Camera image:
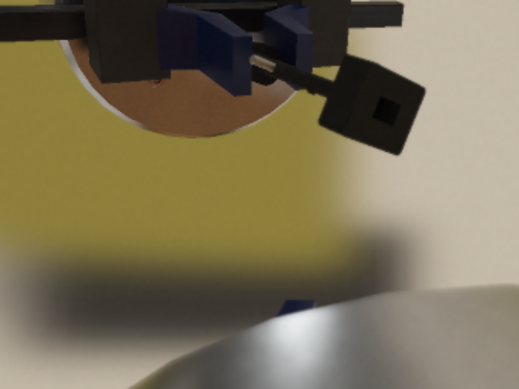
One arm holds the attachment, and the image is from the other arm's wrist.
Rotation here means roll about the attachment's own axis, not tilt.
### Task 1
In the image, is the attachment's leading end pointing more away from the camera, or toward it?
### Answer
Toward
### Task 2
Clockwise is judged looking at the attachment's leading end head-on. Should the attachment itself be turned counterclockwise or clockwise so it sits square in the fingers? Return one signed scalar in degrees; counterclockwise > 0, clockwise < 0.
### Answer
+26
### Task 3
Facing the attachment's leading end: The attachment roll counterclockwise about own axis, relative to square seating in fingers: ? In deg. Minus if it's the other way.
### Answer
-26
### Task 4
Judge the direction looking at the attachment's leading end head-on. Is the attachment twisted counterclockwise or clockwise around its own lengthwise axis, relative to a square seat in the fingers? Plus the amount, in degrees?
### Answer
26° clockwise
